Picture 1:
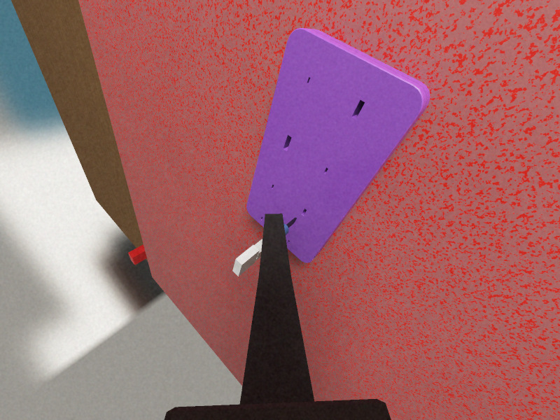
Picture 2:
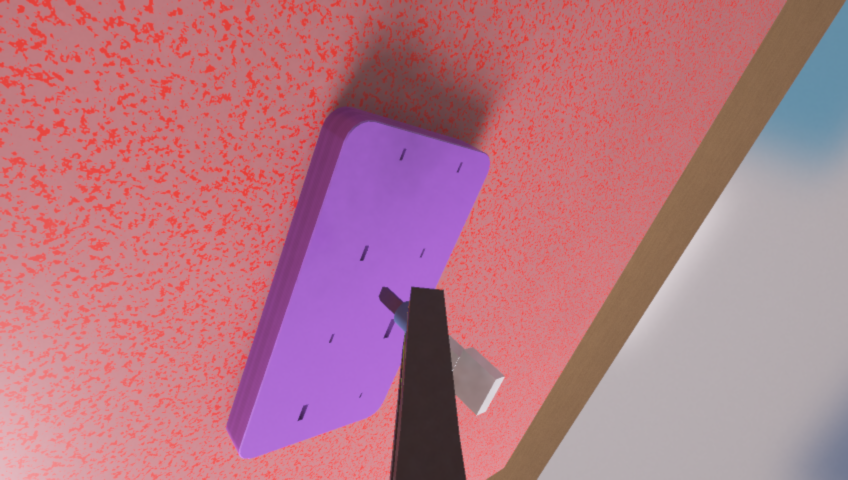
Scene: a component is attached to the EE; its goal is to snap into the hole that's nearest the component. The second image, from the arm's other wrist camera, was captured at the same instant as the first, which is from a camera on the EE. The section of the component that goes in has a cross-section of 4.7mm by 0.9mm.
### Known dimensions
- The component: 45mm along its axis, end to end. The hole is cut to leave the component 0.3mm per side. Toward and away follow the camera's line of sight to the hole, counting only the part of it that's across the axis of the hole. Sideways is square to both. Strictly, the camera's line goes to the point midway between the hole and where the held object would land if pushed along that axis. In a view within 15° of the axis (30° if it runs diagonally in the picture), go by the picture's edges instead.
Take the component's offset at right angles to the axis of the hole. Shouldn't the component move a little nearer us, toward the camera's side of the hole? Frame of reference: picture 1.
No
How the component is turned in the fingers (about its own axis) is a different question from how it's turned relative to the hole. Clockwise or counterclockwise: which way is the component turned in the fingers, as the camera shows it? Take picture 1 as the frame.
clockwise
